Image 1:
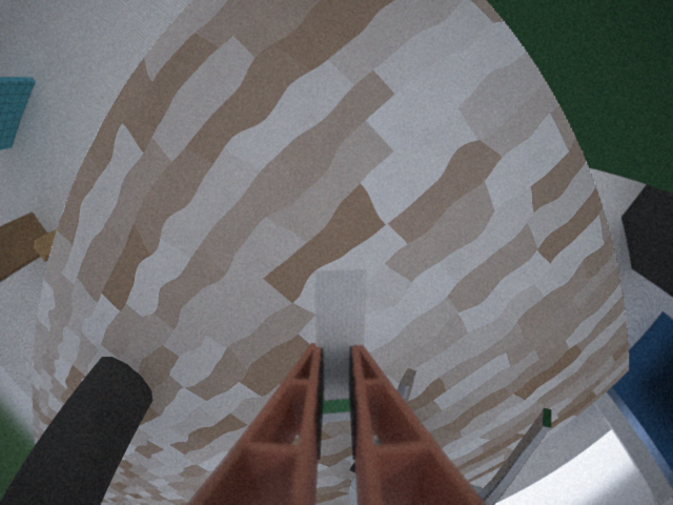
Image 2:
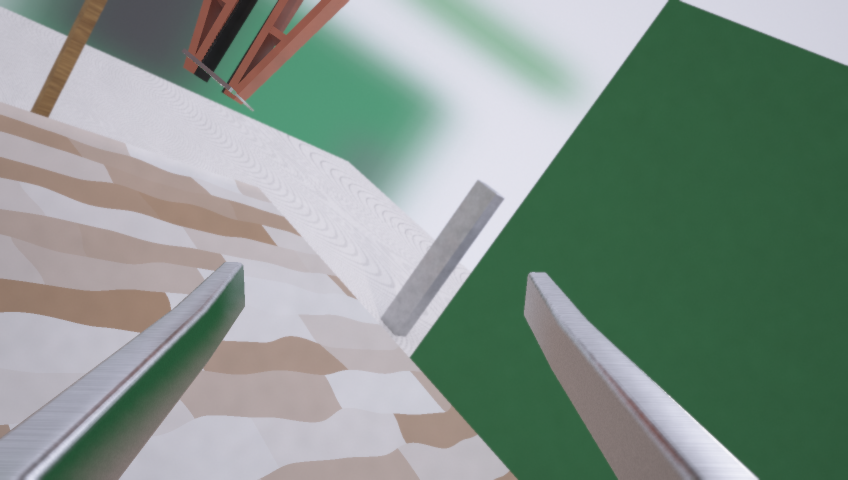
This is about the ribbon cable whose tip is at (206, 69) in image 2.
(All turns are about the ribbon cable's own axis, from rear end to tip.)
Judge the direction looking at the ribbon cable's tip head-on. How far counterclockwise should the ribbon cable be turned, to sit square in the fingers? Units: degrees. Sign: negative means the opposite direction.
7
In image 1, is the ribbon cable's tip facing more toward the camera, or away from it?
away
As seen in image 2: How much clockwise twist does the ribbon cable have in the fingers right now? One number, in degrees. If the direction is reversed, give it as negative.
7
